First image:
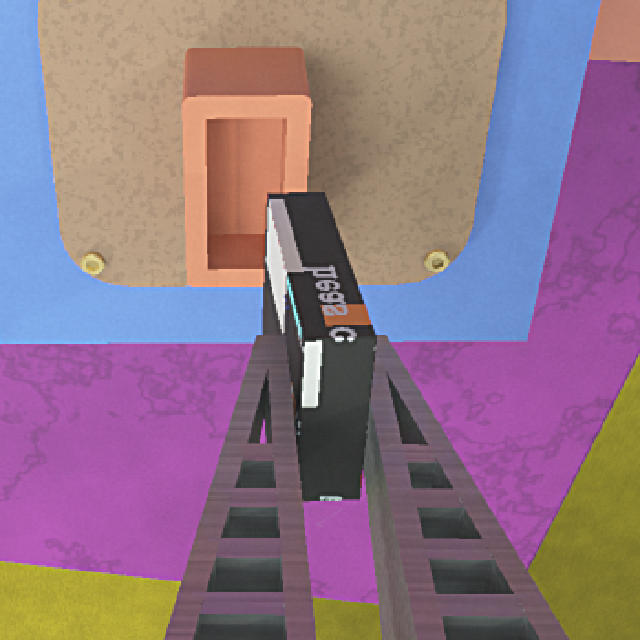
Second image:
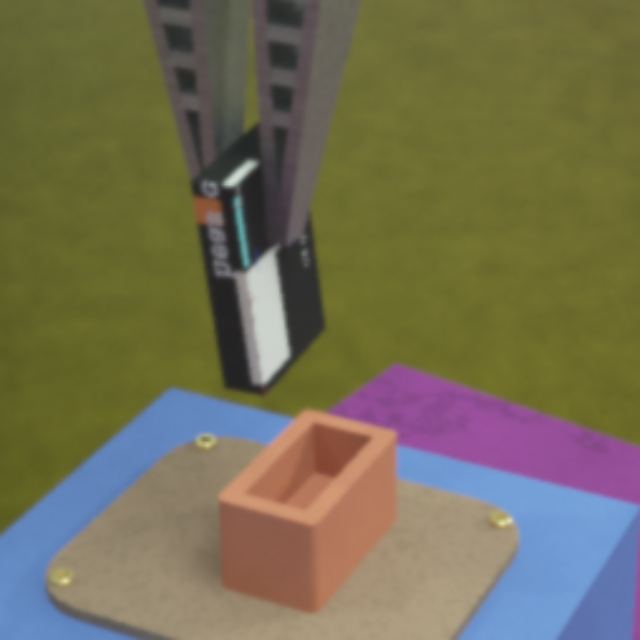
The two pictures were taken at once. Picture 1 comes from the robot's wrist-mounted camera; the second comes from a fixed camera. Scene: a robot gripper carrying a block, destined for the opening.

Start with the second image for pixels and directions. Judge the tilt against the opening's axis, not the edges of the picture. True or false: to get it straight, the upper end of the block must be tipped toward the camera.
False
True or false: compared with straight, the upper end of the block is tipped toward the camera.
True
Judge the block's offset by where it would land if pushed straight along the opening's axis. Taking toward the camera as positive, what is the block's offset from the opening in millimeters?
-3 mm
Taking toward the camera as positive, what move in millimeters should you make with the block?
3 mm
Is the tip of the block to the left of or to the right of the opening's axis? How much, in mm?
Left, 5 mm
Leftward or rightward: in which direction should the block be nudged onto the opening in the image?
Rightward
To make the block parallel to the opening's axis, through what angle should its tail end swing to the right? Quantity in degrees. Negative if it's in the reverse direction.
6
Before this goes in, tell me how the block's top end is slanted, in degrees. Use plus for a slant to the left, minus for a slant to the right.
+6°
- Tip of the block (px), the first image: (292, 265)
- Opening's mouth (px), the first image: (245, 197)
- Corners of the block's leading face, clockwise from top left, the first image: (266, 192), (324, 191), (315, 332), (261, 333)
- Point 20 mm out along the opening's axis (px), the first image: (248, 267)
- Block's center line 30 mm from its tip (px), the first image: (321, 378)
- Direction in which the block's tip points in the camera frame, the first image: [-0.04, -0.56, 0.83]
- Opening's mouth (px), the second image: (310, 464)
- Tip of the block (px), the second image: (276, 358)
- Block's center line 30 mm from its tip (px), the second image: (253, 204)
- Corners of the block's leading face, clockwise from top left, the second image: (286, 322), (326, 329), (265, 397), (224, 389)
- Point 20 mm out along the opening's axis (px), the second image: (308, 363)
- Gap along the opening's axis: 20 mm
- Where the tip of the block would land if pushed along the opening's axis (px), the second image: (278, 456)
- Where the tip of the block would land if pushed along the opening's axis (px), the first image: (285, 196)
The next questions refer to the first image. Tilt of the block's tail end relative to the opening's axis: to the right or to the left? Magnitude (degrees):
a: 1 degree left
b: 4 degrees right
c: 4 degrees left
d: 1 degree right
b
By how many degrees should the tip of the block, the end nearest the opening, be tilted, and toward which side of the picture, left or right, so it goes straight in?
4° to the right
